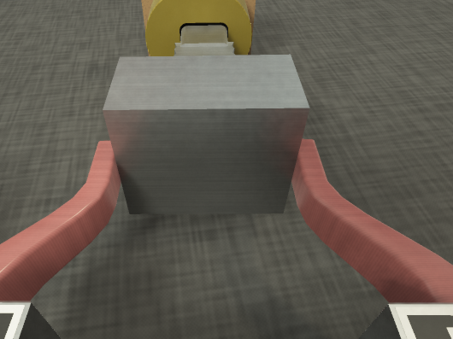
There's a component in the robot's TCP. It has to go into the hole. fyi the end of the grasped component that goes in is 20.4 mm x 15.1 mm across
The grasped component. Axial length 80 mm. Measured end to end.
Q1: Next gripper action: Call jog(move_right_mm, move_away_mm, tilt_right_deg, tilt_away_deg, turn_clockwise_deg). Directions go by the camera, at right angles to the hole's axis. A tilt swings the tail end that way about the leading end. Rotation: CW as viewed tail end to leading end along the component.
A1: jog(-0.1, 0.0, 0, 0, 0)

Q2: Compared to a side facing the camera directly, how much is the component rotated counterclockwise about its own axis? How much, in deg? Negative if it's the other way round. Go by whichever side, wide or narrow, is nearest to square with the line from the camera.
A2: -0.3

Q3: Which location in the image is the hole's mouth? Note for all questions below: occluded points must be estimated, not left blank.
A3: [203, 39]

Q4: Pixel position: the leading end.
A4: [204, 40]

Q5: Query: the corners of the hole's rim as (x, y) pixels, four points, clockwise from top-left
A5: [180, 24], [227, 23], [226, 54], [182, 55]

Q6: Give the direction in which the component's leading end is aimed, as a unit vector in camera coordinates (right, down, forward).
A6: [0.01, -0.69, 0.73]

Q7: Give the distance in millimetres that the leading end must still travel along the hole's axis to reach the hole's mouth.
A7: 0.2 mm

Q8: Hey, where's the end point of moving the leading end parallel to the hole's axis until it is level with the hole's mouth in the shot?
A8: [204, 40]

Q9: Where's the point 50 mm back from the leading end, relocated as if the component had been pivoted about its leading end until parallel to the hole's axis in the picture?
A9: [204, 107]
